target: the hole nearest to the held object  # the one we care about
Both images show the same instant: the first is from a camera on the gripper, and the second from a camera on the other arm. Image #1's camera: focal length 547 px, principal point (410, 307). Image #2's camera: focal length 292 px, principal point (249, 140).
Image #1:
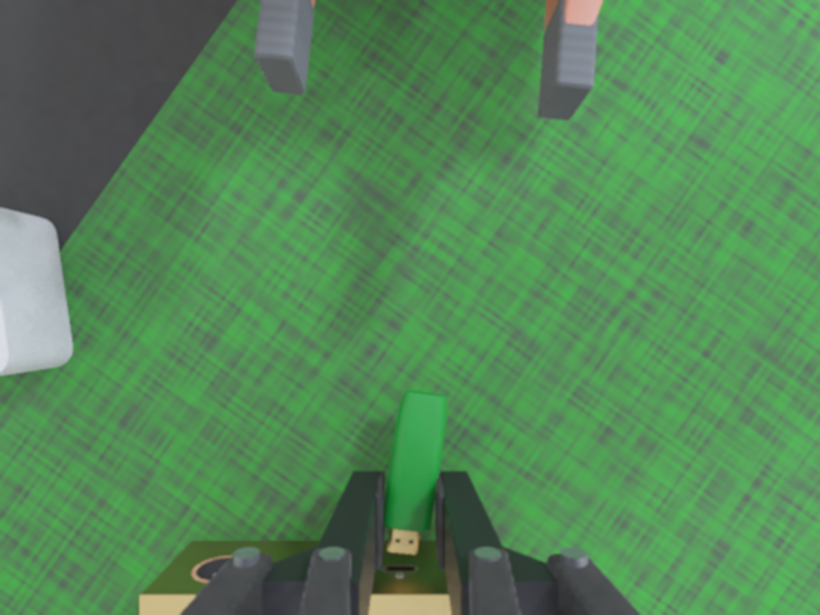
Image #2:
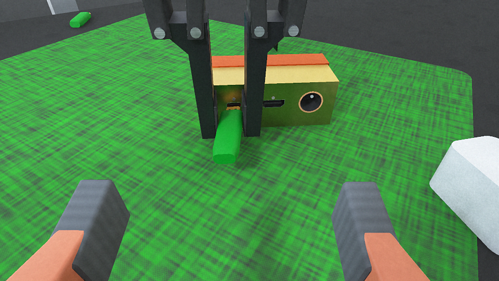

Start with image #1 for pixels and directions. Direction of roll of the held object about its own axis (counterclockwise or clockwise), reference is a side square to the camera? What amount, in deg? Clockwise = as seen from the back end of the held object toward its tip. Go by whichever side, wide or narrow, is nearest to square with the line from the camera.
Counterclockwise, 11 degrees
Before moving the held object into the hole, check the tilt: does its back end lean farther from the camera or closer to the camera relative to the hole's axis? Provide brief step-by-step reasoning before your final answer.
If it were straight, the held object would be seen about 66° from end-on
It's seen about 69° from end-on
Its back end leans 69 - 66 = 3° farther from the camera, so its tip points closer to the camera
Answer: Farther
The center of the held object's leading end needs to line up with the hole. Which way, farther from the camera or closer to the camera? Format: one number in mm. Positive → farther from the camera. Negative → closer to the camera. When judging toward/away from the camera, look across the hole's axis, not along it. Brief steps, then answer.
Image #1: tip at (401, 552), hole at (400, 568)
Image #2: tip at (233, 108), hole at (233, 105)
Let g be the gap along the axis, d the offset away from image #1's camera, and s the offset to the right in image #1
s ≈ 0.5 mm
In image #1 it looks 4.1 mm out along the axis: 0.91 g + 0.42 d = 4.1
In image #2 it looks 1.7 mm out along the axis: 0.53 g + 0.85 d - 0.03 s = 1.7
Solving: g = 5.0 mm, d = -1.1 mm
Answer: +1.1
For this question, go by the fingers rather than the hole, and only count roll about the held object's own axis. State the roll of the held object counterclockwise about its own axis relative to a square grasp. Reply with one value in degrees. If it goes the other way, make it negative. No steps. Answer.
+9
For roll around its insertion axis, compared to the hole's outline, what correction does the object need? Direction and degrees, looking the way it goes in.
Clockwise 8°
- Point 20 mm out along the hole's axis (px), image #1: (400, 495)
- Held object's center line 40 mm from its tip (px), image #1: (423, 404)
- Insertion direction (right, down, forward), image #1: [0.00, 1.00, -0.01]
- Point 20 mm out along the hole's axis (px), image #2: (235, 123)
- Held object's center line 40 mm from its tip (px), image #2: (225, 154)
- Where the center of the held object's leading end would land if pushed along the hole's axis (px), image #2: (233, 103)
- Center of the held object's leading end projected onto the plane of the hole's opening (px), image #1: (401, 570)
